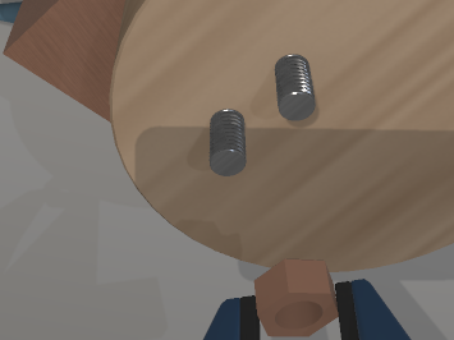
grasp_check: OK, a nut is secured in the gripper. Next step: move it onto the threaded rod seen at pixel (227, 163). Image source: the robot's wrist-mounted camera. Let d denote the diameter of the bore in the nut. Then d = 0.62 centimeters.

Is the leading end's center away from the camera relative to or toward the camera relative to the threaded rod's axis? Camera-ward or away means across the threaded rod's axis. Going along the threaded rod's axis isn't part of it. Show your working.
Leading end at (294, 280), threaded rod at (227, 163)
Gap along the axis ≈ 25.6 mm
Pushed straight on, it lands at (281, 147)
Its miss has a component of 11.8 px toward the camera
Scale that way ≈ 4.69 px/mm
Offset = 11.8 / 4.69 = 2.5 mm
So: toward
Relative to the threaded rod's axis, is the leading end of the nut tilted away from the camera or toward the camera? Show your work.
If it were straight, the nut would be seen about 51° from end-on
It's seen about 57° from end-on
Its back end leans 57 - 51 = 6° away from the camera, so its leading end points toward the camera
So: toward
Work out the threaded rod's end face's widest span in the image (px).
36 px
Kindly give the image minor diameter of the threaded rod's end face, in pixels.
27 px
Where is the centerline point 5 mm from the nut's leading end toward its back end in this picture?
(298, 314)
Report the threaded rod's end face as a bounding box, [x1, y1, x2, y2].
[209, 150, 246, 177]
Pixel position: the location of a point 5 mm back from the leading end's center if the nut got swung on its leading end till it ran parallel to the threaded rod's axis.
(297, 312)
